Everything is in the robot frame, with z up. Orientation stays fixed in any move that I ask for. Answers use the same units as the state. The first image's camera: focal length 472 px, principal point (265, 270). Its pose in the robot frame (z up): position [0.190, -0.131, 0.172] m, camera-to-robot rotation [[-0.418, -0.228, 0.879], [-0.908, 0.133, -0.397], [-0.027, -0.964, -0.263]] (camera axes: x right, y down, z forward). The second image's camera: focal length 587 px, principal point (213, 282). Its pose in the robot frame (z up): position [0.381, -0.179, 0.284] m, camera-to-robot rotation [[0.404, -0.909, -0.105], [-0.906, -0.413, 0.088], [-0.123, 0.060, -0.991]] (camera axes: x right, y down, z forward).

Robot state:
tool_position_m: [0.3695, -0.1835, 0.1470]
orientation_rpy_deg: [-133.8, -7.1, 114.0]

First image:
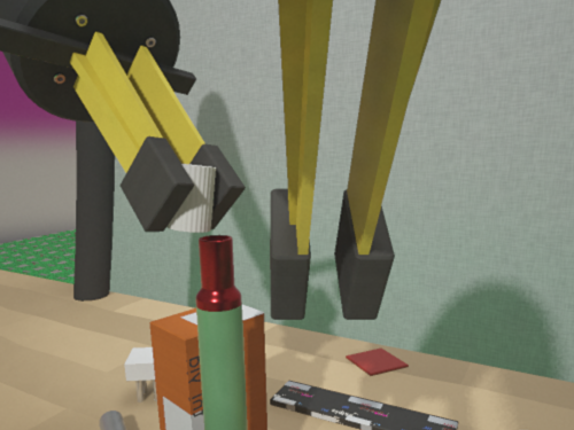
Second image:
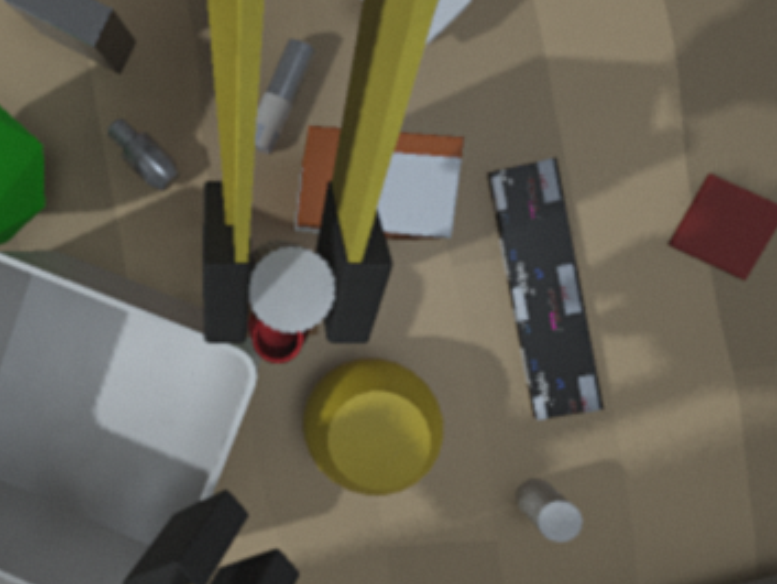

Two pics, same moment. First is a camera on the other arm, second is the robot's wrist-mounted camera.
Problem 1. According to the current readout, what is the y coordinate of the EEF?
-0.1835
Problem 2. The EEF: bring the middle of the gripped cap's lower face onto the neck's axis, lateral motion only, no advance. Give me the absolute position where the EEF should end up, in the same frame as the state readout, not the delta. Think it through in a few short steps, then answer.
Now at [0.3695, -0.1835, 0.1470]
Move by [-0.0146, -0.0063, 0.0000]
x: 0.3695 - 0.0146 = 0.3549
y: -0.1835 - 0.0063 = -0.1898
z: 0.1470 + 0.0000 = 0.1470
Answer: [0.3549, -0.1898, 0.1470]
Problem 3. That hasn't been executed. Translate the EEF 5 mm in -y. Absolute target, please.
[0.3695, -0.1885, 0.1470]
